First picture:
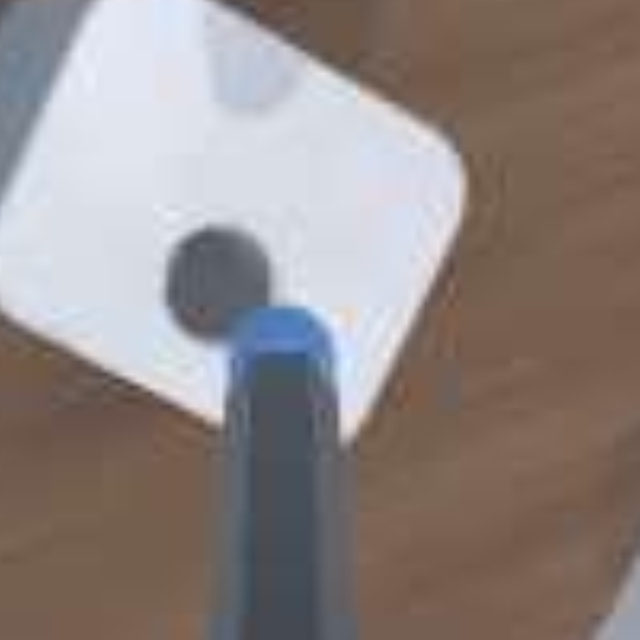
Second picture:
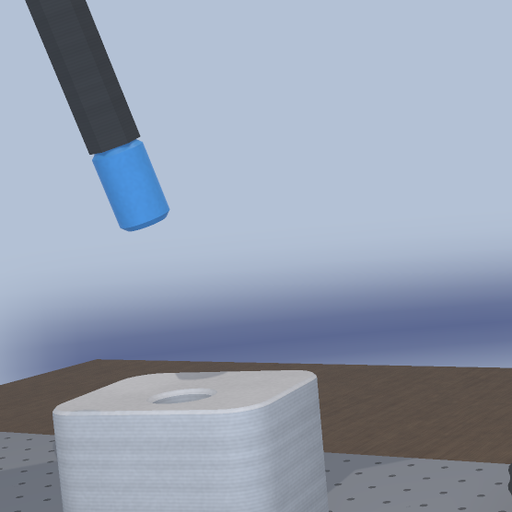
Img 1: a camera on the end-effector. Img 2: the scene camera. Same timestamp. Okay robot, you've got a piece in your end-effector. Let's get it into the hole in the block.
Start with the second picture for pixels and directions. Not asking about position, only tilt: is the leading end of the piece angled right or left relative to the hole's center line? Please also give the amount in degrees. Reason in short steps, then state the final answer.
Leading end at (147, 223)
30 mm back along its center line: (80, 59)
If it were straight, that would be at (129, 51)
The difference has a component of 49.7 px left
At about 6.05 px/mm, that's 49.7 / 6.05 = 8.2 mm
Its tail end leans asin(8.2 / 30) = 16° that way, so its leading end points right
=> Right, 16°
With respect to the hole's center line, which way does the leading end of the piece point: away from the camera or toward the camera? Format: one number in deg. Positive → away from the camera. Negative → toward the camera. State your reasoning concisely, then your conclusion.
If it were straight, the piece would be seen about 88° from end-on
It's seen about 81° from end-on
Its tail end leans 88 - 81 = 7° toward the camera, so its leading end points away from the camera
=> 7
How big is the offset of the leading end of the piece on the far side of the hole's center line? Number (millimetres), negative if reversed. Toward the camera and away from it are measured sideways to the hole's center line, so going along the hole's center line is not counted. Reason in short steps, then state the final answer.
The second picture: leading end at (147, 223), hole at (182, 395)
The first picture: leading end at (281, 355), hole at (221, 285)
Let g be the gap along the axis, d the offset away from the second picture's camera, and s the offset to the right in the second picture
s ≈ -3.0 mm
In the second picture it looks 30.7 mm out along the axis: 0.98 g + 0.19 d = 30.7
In the first picture it looks 3.9 mm across the axis (down is positive): -0.93 d - 0.37 s = 3.9
Solving: g = 31.9 mm, d = -3.0 mm
=> -3.0
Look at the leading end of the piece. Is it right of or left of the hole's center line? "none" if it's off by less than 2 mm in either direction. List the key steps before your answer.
Leading end at (147, 223), hole at (182, 395)
Gap along the axis ≈ 31.8 mm
Pushed straight in, it lands at (165, 401)
Its miss has a component of 17.3 px left
Scale that way ≈ 5.71 px/mm
Offset = 17.3 / 5.71 = 3.0 mm
=> Left
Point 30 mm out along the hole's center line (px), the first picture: (308, 315)
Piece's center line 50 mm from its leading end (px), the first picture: (282, 539)
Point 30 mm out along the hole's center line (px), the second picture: (165, 231)
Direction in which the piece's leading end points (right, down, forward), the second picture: [0.31, 0.91, 0.27]
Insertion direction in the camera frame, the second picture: [0.08, 0.99, 0.10]
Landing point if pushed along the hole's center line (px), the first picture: (193, 319)
